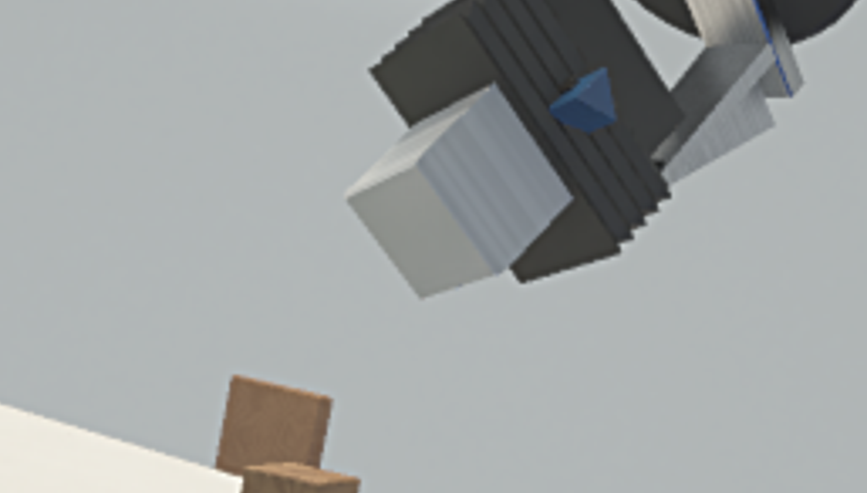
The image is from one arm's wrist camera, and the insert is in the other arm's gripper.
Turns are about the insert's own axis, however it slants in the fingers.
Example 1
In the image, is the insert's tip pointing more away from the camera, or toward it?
toward

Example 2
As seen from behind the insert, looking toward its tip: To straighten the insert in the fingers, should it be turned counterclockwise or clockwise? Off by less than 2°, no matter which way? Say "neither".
counterclockwise
